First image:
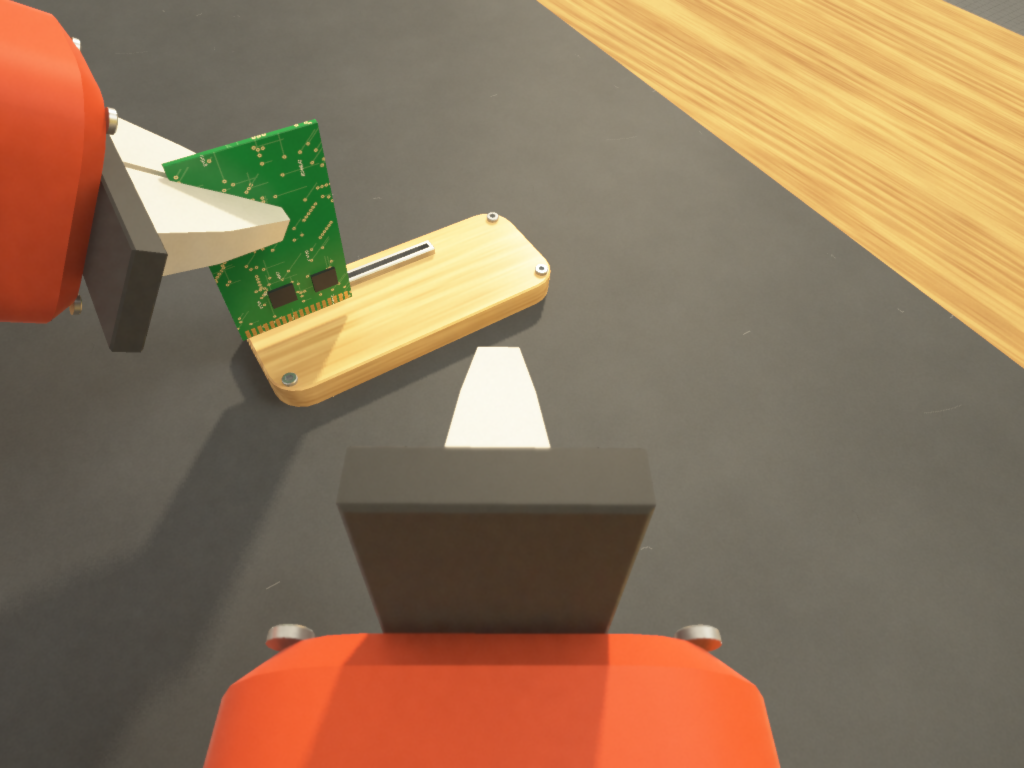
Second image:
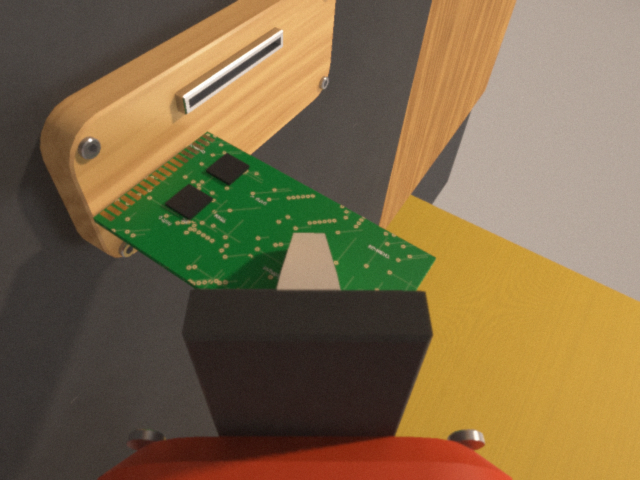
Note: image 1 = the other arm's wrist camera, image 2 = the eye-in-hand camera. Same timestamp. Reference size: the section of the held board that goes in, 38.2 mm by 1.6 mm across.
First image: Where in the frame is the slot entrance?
[380, 263]
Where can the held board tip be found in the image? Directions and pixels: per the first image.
[298, 316]
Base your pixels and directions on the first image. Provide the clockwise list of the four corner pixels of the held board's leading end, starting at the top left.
[241, 337], [350, 293], [352, 297], [243, 341]
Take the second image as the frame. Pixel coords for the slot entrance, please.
[238, 69]
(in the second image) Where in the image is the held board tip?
[155, 172]
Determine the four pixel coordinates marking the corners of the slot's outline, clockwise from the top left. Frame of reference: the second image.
[188, 99], [281, 36], [281, 44], [189, 108]
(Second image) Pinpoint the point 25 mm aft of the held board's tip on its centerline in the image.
[235, 221]
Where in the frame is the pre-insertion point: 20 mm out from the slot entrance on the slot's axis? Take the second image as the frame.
[300, 96]
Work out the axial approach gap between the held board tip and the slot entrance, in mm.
1.3
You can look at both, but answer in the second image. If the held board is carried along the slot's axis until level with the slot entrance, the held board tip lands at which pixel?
[151, 170]
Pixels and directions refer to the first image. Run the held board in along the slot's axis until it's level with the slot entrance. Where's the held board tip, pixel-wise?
[299, 319]
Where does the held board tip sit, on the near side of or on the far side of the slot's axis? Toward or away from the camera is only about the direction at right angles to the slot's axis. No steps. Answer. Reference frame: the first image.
near side
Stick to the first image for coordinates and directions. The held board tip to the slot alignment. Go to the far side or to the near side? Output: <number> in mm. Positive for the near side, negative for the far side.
-19.2
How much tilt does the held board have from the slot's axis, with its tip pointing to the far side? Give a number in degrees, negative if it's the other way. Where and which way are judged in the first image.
3.3
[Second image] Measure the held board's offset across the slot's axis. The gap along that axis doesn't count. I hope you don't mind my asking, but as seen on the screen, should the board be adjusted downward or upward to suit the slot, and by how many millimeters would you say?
Upward, 32.9 mm
